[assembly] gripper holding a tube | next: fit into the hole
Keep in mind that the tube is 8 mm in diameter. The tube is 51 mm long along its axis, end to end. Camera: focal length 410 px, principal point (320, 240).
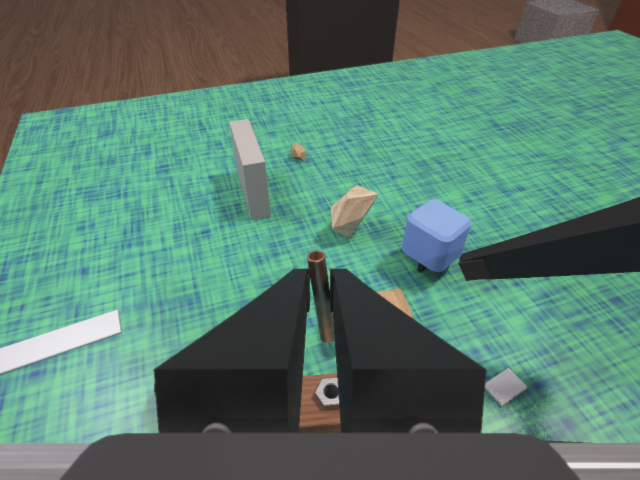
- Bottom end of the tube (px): (328, 336)
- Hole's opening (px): (331, 390)
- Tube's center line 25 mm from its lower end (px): (322, 300)
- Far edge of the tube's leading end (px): (328, 330)
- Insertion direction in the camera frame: [0.00, 0.72, 0.70]
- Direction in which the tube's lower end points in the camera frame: [0.11, 0.81, 0.57]
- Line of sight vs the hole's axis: 26°
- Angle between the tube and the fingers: 65°
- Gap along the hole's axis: 43.1 mm
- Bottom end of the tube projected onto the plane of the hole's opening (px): (326, 378)

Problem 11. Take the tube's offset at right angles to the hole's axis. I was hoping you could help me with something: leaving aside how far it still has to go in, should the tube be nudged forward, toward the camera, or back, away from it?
forward

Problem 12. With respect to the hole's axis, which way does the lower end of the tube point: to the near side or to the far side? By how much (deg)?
9° to the near side

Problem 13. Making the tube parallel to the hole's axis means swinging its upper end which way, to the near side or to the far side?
Near side

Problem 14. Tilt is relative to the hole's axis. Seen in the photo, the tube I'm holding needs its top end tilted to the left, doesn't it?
No

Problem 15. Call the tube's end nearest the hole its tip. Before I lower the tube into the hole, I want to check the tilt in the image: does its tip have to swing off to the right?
No
